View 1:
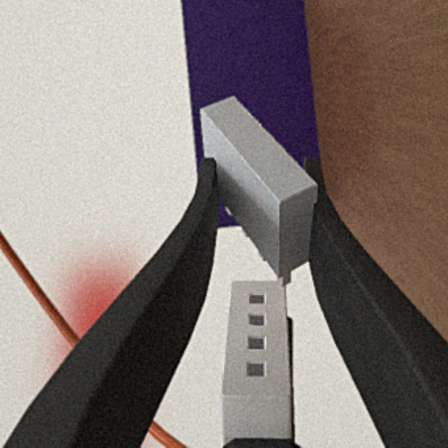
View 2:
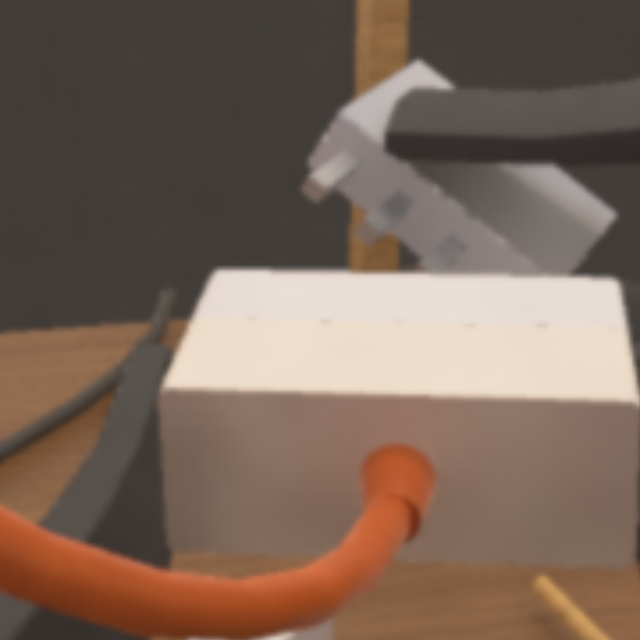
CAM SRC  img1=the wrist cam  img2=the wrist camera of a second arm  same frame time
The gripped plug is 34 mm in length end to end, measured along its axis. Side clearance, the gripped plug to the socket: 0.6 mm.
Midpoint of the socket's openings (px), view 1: (257, 330)
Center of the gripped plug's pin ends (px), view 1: (256, 243)
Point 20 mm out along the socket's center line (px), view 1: (256, 259)
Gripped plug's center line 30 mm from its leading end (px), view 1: (254, 156)
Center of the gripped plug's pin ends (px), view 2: (394, 255)
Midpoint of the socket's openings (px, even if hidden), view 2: (413, 345)
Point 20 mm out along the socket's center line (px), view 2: (424, 263)
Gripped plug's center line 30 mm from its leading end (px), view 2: (488, 169)
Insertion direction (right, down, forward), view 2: [-0.07, 0.28, -0.96]
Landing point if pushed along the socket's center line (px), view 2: (378, 345)
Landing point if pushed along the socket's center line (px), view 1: (257, 320)

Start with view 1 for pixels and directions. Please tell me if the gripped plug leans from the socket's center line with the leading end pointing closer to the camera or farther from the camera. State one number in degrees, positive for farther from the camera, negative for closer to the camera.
20

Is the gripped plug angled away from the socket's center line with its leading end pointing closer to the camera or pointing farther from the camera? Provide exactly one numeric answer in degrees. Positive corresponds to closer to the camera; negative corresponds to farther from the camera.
-20

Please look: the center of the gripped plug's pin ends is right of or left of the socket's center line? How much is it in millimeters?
Right, 0.1 mm

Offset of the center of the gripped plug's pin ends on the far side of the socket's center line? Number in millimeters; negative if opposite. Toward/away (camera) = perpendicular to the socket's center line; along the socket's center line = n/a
3.5

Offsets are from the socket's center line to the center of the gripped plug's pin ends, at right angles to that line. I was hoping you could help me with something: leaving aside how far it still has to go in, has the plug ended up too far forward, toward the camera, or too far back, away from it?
back

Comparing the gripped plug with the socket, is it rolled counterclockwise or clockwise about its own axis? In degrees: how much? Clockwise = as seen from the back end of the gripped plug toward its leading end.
Counterclockwise, 32°

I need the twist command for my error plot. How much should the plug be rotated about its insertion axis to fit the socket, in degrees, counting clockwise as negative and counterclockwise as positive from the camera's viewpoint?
-32°

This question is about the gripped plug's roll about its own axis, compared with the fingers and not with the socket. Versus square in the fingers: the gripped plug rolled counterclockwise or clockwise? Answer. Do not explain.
Counterclockwise

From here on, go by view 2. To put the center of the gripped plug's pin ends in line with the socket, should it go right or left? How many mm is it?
Right, 3.4 mm

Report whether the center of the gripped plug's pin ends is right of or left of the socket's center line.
Left

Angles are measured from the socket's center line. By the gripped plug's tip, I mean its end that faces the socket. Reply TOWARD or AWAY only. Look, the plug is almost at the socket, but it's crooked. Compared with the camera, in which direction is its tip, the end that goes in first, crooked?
AWAY
